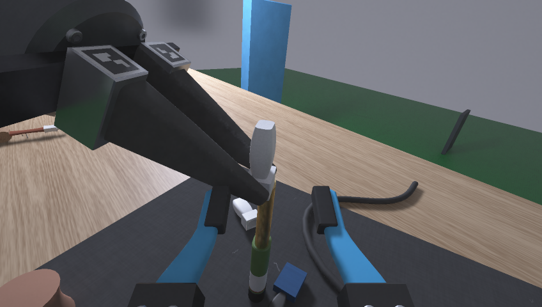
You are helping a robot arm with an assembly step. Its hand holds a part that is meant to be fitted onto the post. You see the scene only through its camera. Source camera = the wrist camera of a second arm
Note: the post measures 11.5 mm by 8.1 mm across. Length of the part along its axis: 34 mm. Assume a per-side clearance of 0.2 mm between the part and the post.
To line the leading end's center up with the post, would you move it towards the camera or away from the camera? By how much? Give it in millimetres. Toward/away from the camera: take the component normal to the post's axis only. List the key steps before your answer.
Leading end at (259, 189), post at (267, 183)
Gap along the axis ≈ 0.2 mm
Pushed straight on, it lands at (259, 189)
Its miss has a component of 6.9 px towards the camera
Scale that way ≈ 1.2 px/mm
Offset = 6.9 / 1.2 = 5.8 mm
Answer: Away, 5.8 mm

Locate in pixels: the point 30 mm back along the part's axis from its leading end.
(264, 133)

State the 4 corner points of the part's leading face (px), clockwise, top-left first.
(252, 178), (274, 182), (268, 201), (243, 196)

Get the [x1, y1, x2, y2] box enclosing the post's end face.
[259, 177, 276, 190]

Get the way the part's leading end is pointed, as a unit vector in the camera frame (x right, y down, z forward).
[-0.09, 0.87, 0.48]

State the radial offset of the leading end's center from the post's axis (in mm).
6.9 mm
